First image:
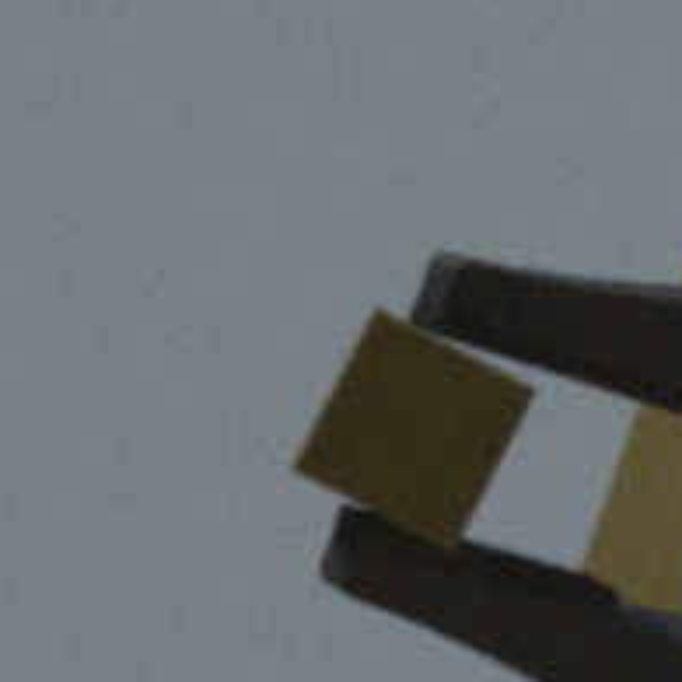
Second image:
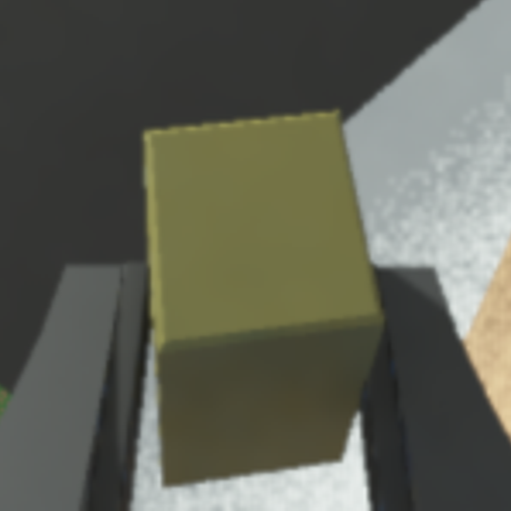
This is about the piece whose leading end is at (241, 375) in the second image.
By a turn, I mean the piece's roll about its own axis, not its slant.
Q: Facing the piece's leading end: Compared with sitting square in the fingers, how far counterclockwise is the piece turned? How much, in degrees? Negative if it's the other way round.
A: -8
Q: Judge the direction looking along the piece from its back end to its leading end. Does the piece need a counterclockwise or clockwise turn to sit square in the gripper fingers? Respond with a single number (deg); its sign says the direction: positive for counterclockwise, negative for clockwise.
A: -8
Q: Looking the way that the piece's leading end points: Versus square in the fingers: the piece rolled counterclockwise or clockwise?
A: Counterclockwise
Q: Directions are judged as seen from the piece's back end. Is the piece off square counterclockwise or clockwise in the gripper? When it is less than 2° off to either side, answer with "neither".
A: Counterclockwise
